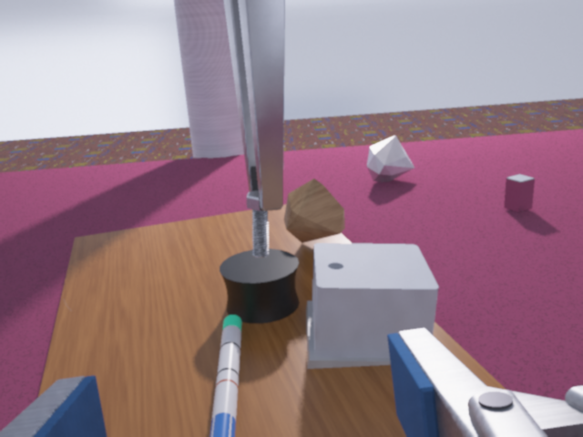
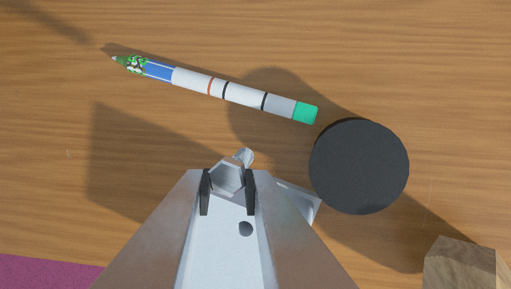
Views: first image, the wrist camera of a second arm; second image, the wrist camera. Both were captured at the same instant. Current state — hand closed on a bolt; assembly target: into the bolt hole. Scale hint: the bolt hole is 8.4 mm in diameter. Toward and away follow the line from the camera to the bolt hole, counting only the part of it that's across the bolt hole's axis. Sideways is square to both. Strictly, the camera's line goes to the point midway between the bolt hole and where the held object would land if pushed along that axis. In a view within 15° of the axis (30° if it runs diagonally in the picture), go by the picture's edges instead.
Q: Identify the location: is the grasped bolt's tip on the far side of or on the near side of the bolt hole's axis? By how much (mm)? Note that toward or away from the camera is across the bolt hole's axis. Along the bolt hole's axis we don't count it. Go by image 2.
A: near side, 36.3 mm
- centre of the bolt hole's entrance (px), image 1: (335, 266)
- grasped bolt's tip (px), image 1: (260, 254)
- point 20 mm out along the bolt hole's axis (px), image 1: (337, 230)
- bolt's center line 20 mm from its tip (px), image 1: (260, 217)
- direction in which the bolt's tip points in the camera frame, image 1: [-0.01, 0.94, 0.35]
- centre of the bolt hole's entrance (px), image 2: (244, 228)
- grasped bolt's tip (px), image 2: (245, 155)
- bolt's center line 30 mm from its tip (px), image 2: (227, 177)
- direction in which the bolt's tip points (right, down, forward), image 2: [0.19, -0.23, 0.95]
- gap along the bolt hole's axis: 10.3 mm
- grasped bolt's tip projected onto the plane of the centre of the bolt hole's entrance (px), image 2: (250, 150)
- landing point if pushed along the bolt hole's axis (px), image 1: (260, 273)
